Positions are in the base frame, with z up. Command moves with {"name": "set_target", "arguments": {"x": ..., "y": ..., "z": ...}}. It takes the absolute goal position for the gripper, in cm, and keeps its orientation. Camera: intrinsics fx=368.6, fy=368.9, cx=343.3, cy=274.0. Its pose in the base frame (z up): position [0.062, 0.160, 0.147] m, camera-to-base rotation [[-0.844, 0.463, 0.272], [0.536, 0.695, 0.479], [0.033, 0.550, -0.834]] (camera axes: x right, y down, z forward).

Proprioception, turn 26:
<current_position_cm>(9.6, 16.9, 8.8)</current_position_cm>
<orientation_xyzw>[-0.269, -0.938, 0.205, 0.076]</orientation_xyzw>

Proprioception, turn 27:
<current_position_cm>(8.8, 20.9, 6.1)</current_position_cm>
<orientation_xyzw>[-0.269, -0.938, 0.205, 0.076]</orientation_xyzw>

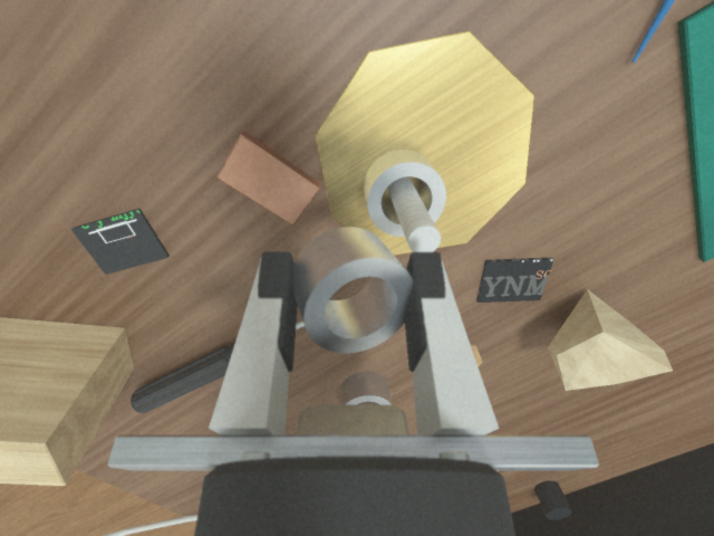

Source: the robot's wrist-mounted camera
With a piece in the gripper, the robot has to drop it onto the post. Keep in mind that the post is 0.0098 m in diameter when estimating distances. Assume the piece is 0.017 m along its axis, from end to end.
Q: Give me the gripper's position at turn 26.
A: (9.6, 16.9, 8.8)
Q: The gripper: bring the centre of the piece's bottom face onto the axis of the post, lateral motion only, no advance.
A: {"name": "set_target", "arguments": {"x": 6.4, "y": 21.8, "z": 6.1}}
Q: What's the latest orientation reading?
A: [-0.269, -0.938, 0.205, 0.076]
